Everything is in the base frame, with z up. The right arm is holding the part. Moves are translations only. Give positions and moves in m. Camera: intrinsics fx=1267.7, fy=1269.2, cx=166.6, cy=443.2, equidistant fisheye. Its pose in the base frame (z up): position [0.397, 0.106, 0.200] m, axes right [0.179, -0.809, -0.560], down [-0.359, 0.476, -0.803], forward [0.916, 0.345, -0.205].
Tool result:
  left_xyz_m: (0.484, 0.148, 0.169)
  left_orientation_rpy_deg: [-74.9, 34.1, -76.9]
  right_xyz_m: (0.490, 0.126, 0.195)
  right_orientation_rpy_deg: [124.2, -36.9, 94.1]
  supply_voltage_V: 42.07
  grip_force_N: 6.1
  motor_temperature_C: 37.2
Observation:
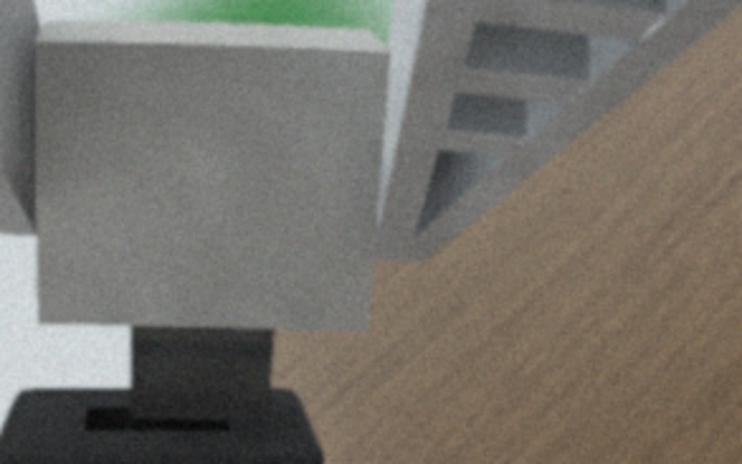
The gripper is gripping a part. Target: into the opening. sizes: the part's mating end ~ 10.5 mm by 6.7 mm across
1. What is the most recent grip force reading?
6.1 N
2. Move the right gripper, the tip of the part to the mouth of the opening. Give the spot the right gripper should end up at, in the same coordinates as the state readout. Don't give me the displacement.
(0.487, 0.129, 0.196)
